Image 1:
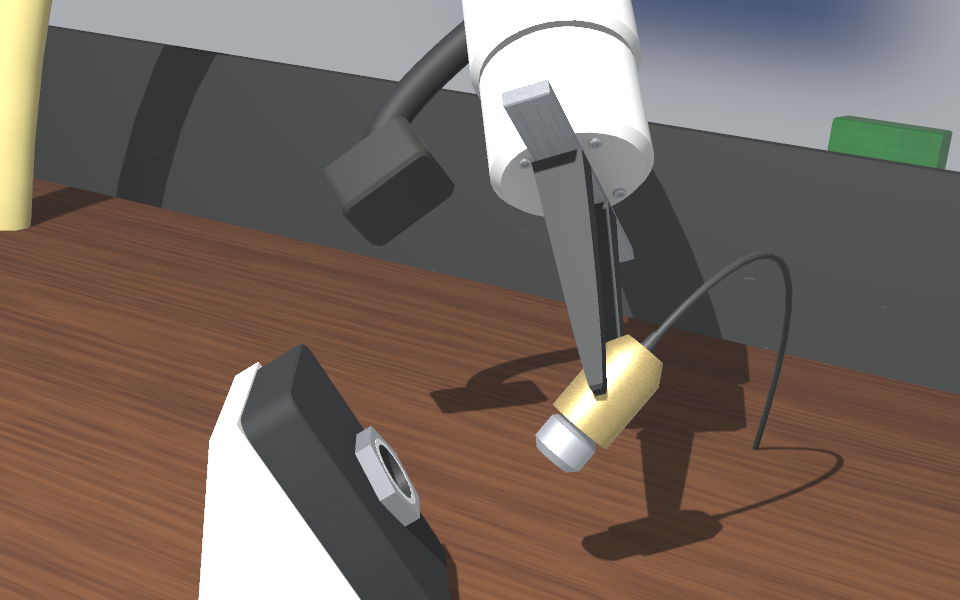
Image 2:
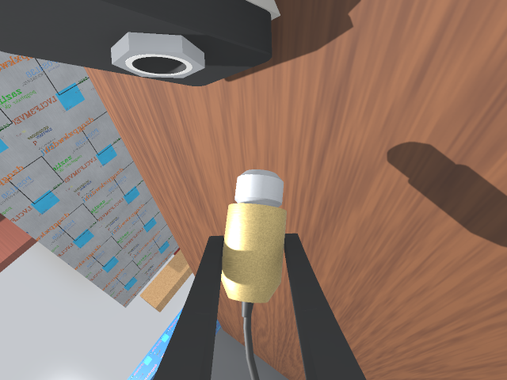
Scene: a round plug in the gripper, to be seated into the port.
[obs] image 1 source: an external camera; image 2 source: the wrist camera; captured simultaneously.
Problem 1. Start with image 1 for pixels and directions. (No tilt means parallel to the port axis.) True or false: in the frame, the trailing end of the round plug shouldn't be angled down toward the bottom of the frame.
False

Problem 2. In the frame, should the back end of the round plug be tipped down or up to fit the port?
down

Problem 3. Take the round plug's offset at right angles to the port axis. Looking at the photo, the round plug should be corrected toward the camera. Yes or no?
Yes

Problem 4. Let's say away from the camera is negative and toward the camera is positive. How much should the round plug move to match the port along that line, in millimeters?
+29.1 mm

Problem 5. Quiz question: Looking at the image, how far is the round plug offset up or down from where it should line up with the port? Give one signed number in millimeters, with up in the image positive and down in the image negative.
-21.8 mm

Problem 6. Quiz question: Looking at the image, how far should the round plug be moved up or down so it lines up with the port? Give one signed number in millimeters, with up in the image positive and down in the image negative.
+21.8 mm

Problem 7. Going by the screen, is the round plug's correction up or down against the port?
The correction is up on the screen.
